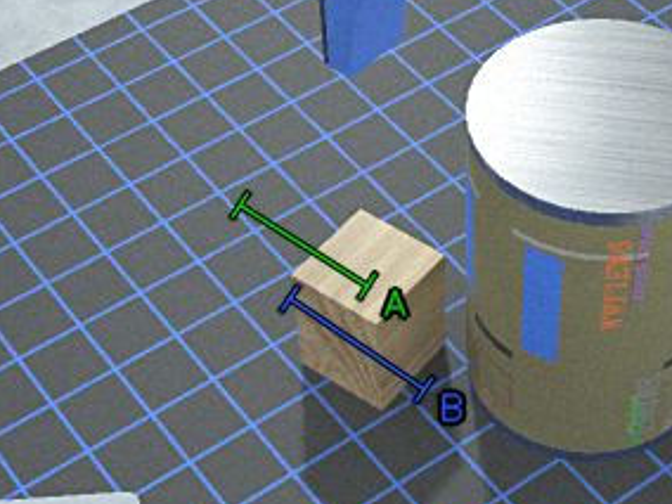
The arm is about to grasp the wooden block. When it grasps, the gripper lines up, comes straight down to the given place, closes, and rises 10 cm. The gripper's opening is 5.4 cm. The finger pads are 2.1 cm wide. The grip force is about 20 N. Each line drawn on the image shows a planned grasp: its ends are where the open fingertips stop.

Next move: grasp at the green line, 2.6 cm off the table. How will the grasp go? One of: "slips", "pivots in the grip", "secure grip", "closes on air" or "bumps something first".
bumps something first
